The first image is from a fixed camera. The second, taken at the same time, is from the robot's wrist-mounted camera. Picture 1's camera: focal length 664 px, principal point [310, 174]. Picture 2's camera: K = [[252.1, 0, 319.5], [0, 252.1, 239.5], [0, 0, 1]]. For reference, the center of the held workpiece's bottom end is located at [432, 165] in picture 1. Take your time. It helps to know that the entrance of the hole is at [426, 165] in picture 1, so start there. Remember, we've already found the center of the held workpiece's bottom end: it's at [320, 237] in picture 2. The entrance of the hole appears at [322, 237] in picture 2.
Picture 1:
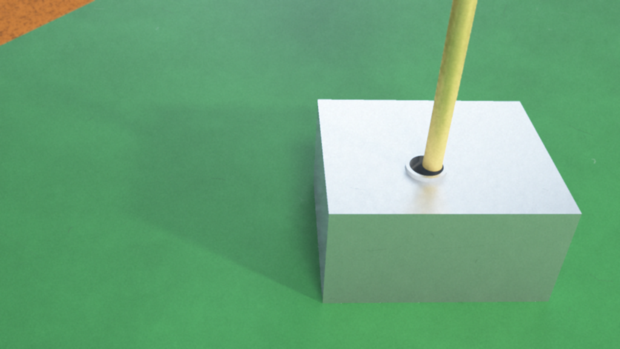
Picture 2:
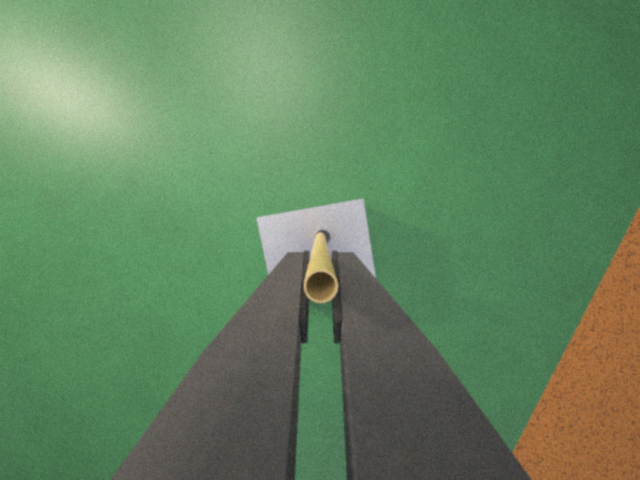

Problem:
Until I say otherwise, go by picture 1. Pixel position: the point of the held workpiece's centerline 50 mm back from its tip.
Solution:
[458, 35]
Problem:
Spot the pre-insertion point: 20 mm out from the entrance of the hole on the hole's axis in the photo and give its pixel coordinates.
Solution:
[435, 117]
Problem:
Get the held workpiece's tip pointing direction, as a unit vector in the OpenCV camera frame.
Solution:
[-0.04, 0.77, 0.63]
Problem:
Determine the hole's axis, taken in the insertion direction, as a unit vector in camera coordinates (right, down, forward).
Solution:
[-0.04, 0.79, 0.61]
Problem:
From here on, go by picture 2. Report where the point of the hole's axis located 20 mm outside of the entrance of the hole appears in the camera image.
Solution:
[323, 240]
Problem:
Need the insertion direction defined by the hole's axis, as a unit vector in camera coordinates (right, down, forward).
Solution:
[-0.01, -0.11, 0.99]
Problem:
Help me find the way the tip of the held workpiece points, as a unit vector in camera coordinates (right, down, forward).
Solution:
[0.00, -0.08, 1.00]
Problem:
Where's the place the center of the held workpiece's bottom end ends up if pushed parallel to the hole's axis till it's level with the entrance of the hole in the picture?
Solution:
[320, 237]
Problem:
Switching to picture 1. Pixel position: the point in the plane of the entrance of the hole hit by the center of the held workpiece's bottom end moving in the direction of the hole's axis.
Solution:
[431, 166]
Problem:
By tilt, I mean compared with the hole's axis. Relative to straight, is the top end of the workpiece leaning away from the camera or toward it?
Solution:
It leans 2 degrees toward the camera.
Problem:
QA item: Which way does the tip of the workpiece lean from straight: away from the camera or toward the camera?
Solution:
The tip leans 2° away from the camera.
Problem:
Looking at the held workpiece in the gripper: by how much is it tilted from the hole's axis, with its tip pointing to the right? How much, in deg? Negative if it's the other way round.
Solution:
-1
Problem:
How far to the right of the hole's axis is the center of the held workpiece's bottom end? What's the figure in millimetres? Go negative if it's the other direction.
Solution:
+1.9
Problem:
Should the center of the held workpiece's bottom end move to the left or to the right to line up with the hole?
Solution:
Left
